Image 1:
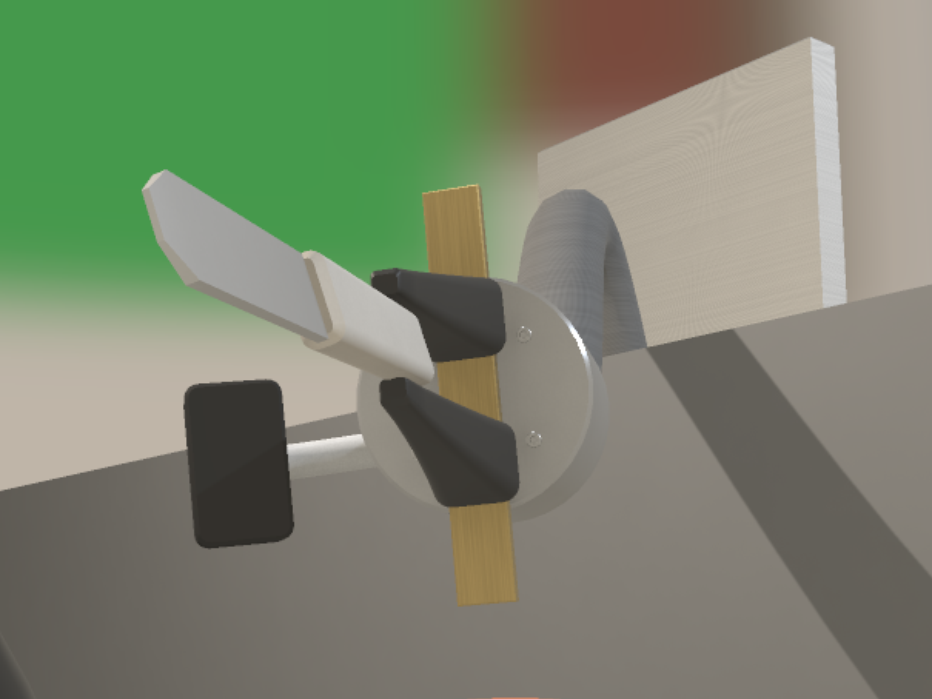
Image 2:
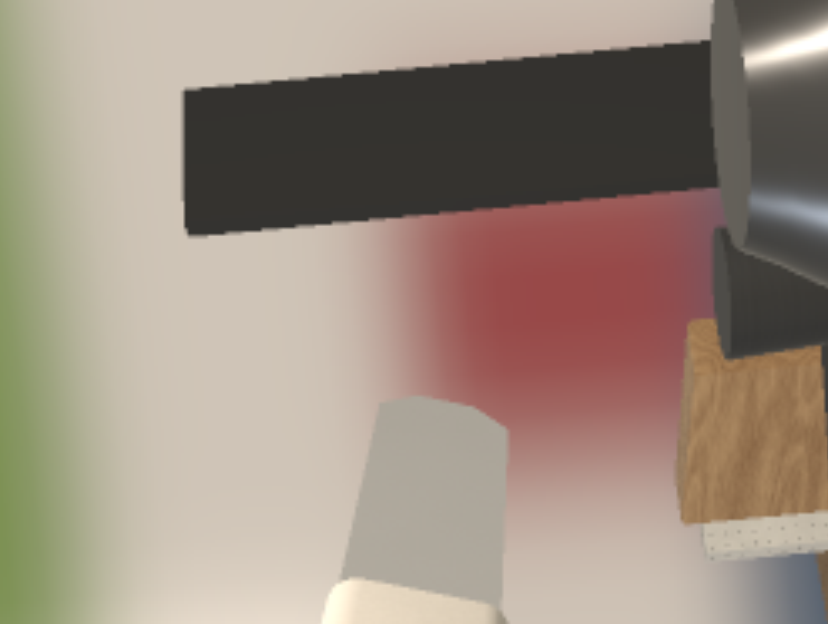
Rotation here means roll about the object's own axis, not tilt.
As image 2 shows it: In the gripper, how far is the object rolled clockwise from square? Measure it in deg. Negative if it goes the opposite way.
13

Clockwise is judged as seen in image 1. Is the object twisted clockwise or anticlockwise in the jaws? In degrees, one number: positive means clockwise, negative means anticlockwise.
-13

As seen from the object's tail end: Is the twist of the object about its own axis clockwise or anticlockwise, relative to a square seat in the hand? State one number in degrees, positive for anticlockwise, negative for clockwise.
-13
